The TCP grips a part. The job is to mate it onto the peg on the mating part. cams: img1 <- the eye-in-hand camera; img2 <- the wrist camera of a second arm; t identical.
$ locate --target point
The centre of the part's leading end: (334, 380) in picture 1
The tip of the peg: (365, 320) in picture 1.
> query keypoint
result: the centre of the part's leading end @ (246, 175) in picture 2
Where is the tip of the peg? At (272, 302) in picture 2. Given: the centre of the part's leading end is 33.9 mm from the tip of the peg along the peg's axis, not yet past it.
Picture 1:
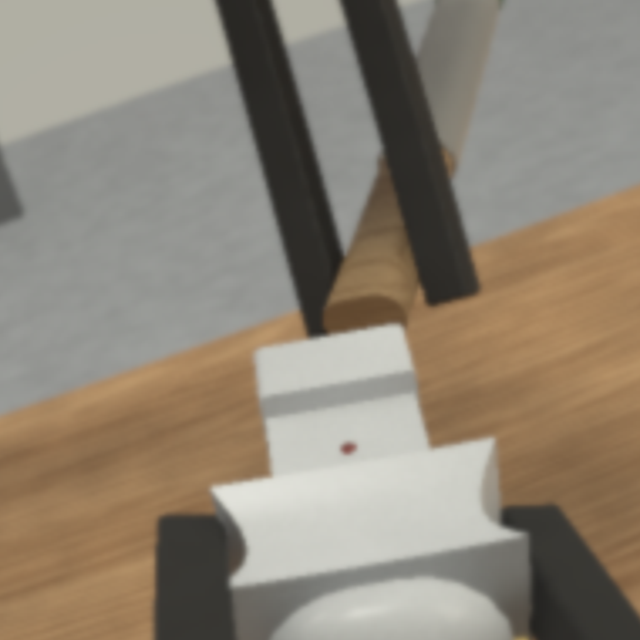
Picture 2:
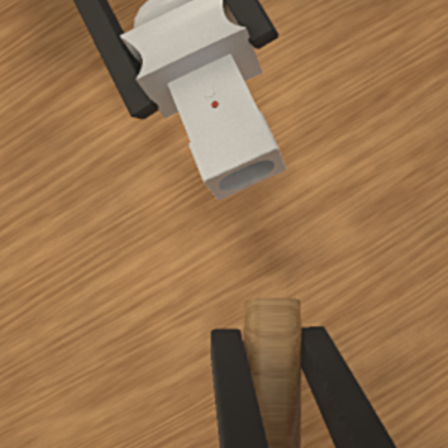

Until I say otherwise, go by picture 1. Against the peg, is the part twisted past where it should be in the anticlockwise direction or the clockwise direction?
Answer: clockwise

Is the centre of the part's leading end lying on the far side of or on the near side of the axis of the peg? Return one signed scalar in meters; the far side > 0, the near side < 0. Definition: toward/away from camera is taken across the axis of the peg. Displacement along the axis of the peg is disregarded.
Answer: -0.015

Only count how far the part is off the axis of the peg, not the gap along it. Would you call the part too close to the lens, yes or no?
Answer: Yes

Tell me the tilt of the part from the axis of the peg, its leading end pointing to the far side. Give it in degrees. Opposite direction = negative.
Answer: 13

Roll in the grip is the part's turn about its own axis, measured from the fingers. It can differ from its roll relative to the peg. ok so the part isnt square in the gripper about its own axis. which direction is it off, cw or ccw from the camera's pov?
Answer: ccw

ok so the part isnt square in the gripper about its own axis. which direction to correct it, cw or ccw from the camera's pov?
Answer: cw

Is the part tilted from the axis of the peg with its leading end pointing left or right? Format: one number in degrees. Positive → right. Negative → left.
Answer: -17

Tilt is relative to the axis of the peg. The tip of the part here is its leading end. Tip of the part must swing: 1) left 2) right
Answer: 2

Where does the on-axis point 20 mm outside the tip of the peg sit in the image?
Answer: (340, 392)

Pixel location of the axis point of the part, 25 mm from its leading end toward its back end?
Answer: (353, 480)

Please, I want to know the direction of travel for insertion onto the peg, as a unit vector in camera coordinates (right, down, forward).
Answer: [0.32, -0.58, 0.74]

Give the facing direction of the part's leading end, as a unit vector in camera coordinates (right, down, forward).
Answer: [0.00, -0.49, 0.87]

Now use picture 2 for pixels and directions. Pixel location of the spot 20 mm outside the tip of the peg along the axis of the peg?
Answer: (271, 237)

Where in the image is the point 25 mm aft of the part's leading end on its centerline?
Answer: (216, 107)

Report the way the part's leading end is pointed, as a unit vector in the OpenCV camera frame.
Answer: [0.32, 0.86, -0.39]

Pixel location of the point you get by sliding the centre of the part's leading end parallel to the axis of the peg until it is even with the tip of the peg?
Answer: (246, 290)

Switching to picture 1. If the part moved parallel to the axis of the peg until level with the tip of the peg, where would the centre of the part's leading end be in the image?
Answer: (378, 255)

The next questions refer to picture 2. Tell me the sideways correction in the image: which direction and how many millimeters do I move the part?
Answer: Right, 7 mm

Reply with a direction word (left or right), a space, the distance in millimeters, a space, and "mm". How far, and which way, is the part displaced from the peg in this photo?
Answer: left 7 mm
